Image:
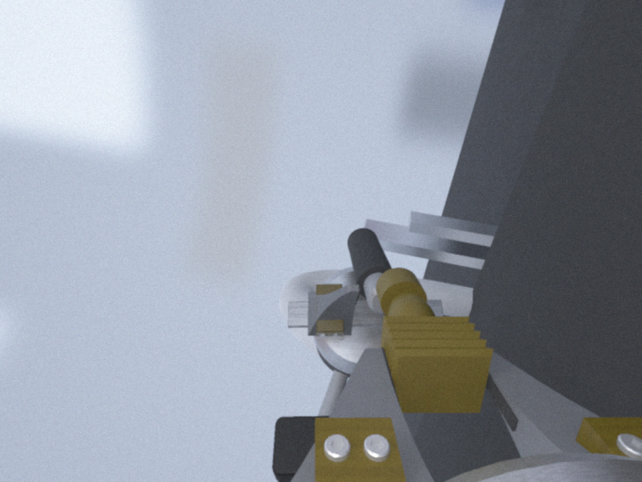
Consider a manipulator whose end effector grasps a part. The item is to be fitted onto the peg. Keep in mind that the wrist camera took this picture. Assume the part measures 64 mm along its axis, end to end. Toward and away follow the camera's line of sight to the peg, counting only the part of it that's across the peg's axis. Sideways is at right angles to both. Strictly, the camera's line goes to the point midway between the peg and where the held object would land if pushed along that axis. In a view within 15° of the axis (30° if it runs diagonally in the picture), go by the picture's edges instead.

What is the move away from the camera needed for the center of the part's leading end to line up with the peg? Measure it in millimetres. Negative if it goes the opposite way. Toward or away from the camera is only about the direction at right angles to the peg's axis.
5.8

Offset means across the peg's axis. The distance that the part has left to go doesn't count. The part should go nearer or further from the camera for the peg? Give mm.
Further, 5.8 mm.

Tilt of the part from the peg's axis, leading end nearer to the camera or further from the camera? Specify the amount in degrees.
1.0° nearer

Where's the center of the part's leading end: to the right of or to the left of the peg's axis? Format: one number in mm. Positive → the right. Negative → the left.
8.8

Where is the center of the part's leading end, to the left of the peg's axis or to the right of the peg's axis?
Right
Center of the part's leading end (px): [397, 286]
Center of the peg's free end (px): [383, 302]
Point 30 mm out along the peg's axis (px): [396, 338]
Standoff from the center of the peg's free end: 0.7 mm
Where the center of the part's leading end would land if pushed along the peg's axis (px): [396, 286]
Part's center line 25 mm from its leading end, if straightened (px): [409, 314]
